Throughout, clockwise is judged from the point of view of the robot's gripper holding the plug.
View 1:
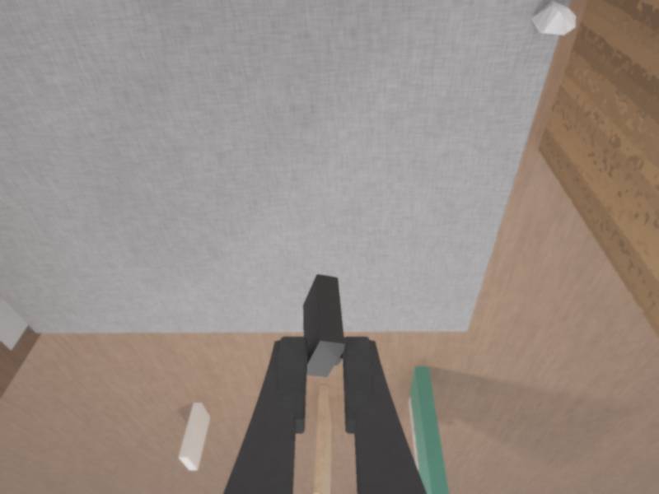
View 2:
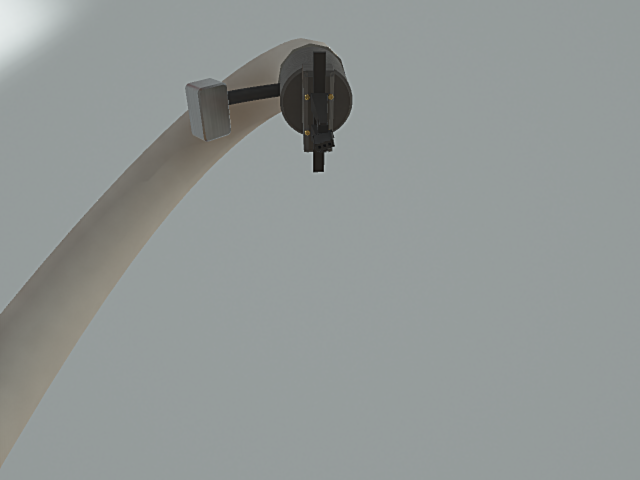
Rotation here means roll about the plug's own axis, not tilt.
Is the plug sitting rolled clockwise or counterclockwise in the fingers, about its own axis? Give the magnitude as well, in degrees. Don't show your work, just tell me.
17.4° clockwise
